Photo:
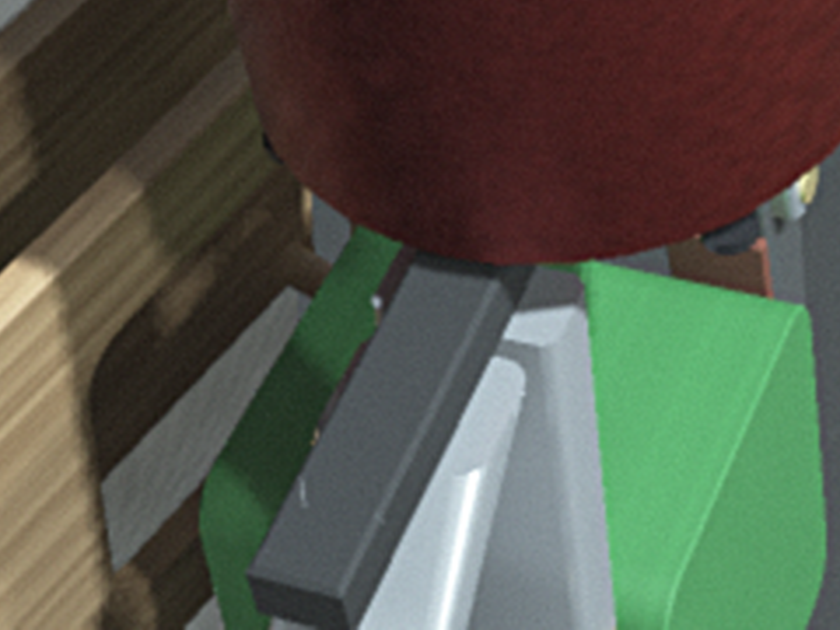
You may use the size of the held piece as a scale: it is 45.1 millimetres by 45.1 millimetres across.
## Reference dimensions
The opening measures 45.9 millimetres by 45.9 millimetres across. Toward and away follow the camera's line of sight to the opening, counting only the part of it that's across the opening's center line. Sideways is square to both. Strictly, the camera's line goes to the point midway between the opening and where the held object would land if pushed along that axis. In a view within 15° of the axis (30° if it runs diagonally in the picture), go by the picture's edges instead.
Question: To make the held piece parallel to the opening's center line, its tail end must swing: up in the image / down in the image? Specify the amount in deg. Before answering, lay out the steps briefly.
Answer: Leading end at (319, 483)
30 mm back along its center line: (574, 547)
If it were straight, that would be at (545, 627)
The difference has a component of 83.7 px up in the image
At about 9.76 px/mm, that's 83.7 / 9.76 = 8.6 mm
Its tail end leans asin(8.6 / 30) = 17° that way, so its leading end points down in the image
Answer: Down, 17°

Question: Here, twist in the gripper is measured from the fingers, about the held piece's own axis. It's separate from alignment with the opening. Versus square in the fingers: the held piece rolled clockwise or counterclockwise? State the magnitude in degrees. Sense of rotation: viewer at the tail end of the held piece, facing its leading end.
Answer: Clockwise, 4°

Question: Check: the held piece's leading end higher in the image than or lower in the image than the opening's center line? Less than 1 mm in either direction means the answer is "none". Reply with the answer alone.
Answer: Lower

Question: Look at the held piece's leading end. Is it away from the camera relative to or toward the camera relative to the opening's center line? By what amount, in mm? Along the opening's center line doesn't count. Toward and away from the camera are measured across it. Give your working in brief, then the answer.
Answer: Leading end at (319, 483), opening at (245, 347)
Gap along the axis ≈ 9.1 mm
Pushed straight in, it lands at (253, 441)
Its miss has a component of 56.3 px away from the camera
Scale that way ≈ 3.64 px/mm
Offset = 56.3 / 3.64 = 15.5 mm
Answer: Away, 15.5 mm

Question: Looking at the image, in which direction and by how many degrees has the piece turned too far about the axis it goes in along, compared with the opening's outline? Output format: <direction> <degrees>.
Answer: clockwise 4
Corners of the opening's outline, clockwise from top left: (372, 72), (380, 332), (121, 618), (82, 365)
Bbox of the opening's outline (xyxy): [82, 72, 380, 618]
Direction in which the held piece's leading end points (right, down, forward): [-0.92, -0.14, 0.37]
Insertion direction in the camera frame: [-0.81, -0.41, 0.42]
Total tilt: 17°
